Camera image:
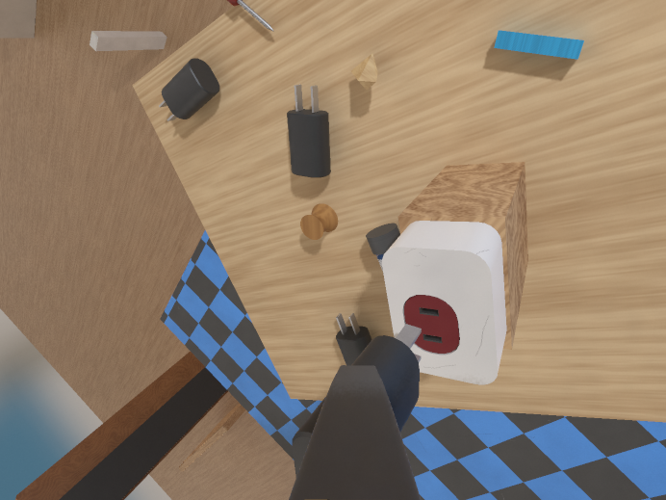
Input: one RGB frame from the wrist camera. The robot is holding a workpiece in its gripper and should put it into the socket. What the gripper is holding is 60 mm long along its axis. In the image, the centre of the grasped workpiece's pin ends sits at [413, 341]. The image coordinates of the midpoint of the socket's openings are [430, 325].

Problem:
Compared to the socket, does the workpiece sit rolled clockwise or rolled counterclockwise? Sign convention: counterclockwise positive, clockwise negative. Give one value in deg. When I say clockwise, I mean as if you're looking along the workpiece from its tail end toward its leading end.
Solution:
-7
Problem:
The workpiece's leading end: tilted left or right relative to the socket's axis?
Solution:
Right
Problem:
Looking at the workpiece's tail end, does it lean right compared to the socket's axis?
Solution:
No
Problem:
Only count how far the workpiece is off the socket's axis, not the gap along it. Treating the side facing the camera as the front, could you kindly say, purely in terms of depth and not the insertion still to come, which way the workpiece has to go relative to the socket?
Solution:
Toward the front
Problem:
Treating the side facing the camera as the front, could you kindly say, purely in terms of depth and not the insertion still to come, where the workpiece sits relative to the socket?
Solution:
Behind it
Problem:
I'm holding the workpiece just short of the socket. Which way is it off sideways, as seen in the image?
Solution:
Left.
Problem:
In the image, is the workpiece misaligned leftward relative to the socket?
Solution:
Yes
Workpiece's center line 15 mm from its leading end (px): [396, 366]
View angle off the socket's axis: 42°
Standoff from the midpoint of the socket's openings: 9.1 mm
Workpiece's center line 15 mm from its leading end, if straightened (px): [399, 368]
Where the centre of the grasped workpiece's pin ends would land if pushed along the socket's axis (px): [421, 326]
